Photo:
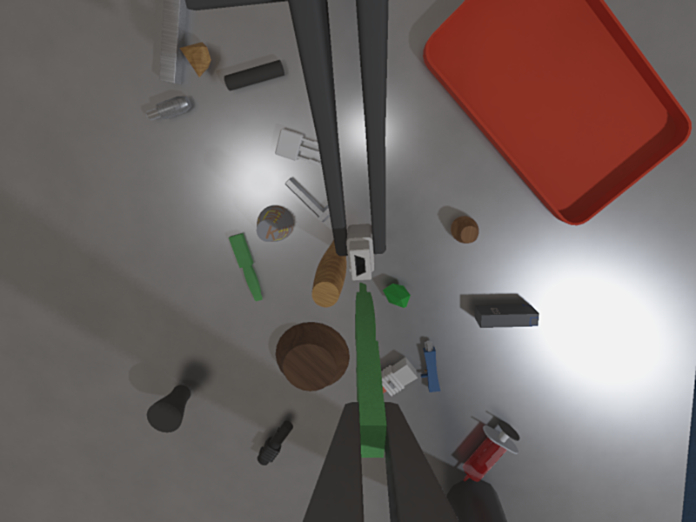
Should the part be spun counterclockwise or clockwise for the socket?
Counterclockwise

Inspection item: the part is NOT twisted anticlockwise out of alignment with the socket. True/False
True

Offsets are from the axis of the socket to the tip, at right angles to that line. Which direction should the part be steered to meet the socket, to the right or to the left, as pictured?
It should be steered to the left.

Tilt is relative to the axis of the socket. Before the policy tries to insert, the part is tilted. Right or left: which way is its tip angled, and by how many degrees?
Left, 2.6 degrees

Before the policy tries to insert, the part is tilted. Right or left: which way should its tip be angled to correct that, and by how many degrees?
Right, 2.6 degrees

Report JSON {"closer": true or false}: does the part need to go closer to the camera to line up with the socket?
{"closer": false}

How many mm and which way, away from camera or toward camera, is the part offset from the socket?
0.9 mm toward the camera.

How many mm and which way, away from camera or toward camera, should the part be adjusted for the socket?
0.9 mm away from the camera.
